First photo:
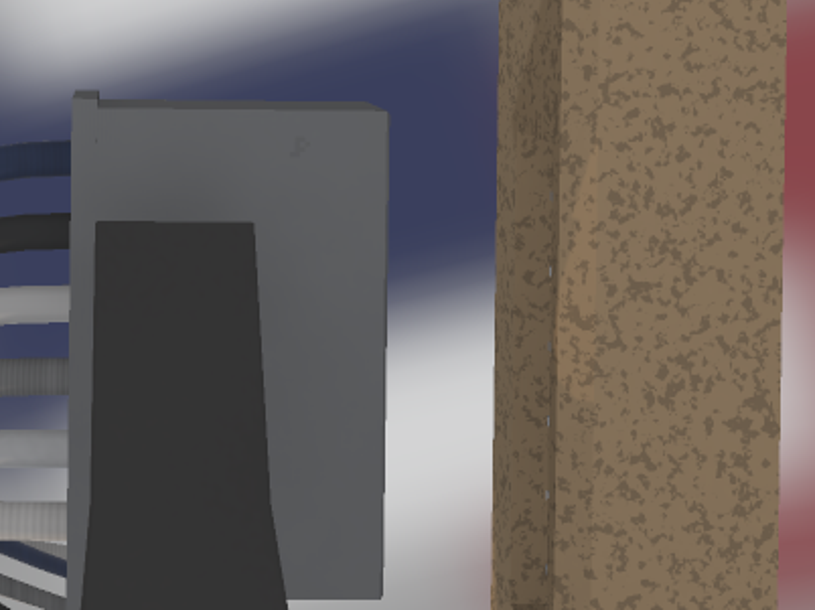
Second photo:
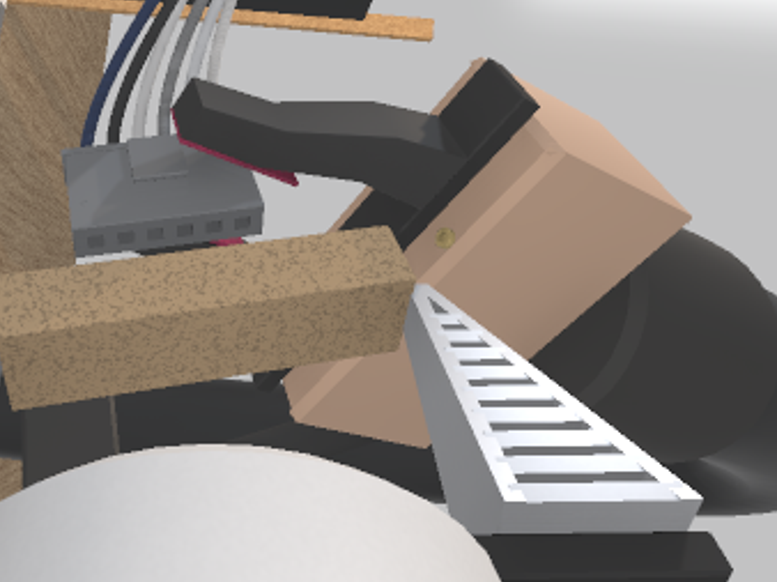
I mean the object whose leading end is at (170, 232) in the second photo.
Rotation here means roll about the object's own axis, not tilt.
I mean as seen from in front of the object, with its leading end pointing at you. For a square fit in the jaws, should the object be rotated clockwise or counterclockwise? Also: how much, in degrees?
Clockwise, 31°
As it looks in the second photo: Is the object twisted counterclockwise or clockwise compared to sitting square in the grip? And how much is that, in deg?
Counterclockwise, 31°
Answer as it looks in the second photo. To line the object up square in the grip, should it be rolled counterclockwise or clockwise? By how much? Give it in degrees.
Clockwise, 31°
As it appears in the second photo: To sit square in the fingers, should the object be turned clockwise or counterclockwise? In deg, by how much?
Clockwise, 31°
